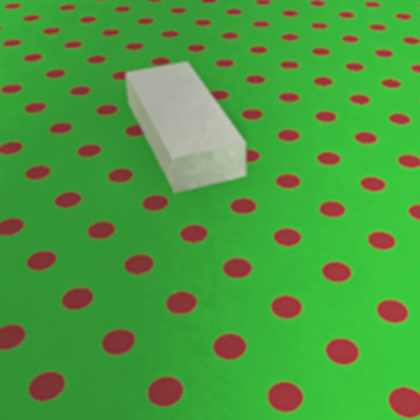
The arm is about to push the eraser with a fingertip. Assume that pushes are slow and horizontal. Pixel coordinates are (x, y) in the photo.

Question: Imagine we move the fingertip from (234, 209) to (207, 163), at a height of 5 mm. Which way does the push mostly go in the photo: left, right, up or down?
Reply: up

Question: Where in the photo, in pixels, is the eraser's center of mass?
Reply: (181, 121)

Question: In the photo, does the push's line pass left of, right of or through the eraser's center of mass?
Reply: Through it

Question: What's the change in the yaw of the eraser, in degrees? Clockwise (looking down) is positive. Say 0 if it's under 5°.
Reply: 0
